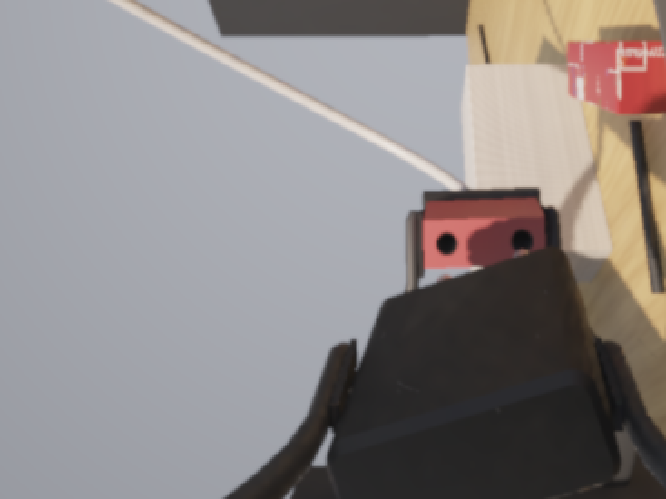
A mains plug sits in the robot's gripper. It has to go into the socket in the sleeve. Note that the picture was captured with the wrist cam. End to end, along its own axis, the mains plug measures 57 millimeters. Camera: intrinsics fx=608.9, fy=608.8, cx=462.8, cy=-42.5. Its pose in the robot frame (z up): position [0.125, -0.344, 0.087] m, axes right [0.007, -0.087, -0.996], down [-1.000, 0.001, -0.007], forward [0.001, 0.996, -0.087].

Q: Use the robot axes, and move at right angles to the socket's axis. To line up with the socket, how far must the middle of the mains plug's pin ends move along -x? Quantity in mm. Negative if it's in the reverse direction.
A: -2.5

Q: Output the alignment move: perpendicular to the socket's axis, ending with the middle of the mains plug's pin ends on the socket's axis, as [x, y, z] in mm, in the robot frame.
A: [2.5, 0.2, -0.6]

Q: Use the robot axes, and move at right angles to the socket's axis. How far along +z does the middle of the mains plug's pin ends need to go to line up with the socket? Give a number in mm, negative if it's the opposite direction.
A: -0.6

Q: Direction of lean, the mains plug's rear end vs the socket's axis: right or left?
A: Left

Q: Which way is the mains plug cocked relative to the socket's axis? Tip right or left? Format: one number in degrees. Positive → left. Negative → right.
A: -4.2

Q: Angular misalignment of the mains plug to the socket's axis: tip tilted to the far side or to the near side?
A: Near side

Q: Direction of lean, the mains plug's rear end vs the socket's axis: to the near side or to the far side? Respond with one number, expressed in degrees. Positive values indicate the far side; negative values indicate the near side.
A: 5.0

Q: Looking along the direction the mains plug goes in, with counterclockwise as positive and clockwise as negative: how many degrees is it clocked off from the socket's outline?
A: 16.9°

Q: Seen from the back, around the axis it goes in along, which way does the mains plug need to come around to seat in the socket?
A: Clockwise

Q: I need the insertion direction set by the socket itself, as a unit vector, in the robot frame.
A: [-0.11, 0.99, -0.09]

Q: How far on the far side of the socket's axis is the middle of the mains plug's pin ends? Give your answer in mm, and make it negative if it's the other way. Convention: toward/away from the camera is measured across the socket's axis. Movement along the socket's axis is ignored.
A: 2.4

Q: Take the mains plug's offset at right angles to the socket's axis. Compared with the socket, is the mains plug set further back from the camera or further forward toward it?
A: Further back

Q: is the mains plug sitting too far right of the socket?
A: no

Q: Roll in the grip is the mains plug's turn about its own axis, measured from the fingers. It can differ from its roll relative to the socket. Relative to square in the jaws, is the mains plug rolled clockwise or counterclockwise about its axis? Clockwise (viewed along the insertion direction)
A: Counterclockwise

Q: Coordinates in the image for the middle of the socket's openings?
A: (484, 242)

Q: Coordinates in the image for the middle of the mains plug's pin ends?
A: (483, 270)

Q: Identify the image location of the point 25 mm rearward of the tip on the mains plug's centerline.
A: (479, 334)

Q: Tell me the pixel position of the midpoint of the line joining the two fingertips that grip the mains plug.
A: (475, 350)

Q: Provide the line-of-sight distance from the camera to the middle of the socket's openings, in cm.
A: 17.0 cm

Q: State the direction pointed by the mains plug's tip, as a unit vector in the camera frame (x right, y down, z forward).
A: [0.07, 0.02, 1.00]

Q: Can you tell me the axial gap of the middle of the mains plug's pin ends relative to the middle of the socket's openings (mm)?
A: 11.0

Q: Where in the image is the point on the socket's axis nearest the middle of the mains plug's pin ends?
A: (486, 259)

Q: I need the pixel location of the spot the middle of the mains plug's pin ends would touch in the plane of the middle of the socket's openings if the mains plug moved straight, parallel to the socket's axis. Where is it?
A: (482, 252)
